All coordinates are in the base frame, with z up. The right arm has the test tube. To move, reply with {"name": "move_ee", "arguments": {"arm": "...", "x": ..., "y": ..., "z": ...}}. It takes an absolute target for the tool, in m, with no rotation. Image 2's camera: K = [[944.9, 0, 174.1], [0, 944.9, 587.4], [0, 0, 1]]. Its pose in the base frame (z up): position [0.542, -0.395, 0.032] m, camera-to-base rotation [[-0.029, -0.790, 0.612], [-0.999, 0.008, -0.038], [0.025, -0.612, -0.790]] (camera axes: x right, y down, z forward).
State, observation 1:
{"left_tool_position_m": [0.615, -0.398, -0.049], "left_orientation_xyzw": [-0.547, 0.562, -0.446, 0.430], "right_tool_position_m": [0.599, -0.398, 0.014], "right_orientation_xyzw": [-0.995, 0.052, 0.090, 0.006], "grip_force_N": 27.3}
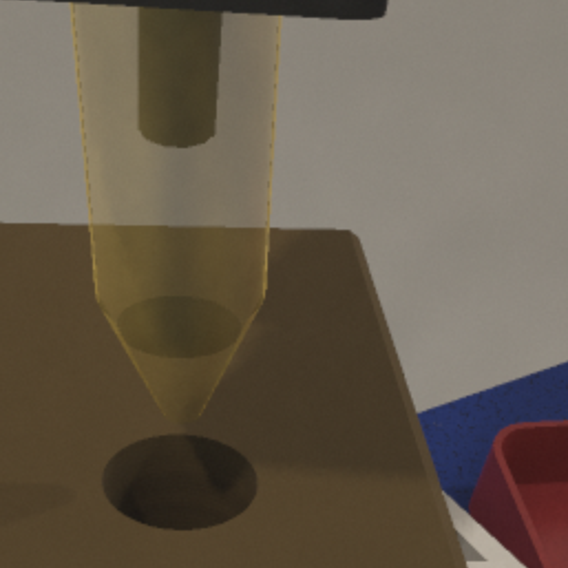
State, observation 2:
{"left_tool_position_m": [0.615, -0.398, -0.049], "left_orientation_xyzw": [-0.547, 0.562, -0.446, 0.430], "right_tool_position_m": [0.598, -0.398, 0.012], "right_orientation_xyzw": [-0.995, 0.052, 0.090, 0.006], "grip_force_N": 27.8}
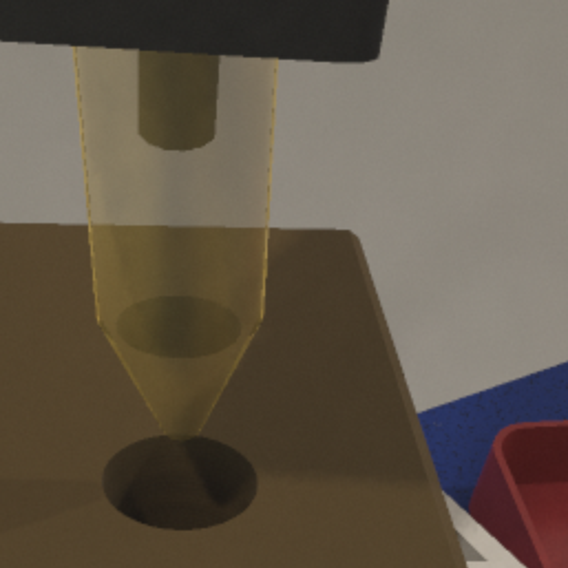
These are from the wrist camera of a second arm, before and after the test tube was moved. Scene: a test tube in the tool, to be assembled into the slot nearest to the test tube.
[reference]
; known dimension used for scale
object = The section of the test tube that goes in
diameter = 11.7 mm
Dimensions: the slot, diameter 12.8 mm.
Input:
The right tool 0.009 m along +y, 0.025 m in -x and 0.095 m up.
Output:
{"name": "move_ee", "arguments": {"arm": "right", "x": 0.573, "y": -0.389, "z": 0.107}}
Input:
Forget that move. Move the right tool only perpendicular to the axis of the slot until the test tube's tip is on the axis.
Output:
{"name": "move_ee", "arguments": {"arm": "right", "x": 0.598, "y": -0.398, "z": 0.012}}
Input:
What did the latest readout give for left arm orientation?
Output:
[-0.547, 0.562, -0.446, 0.430]
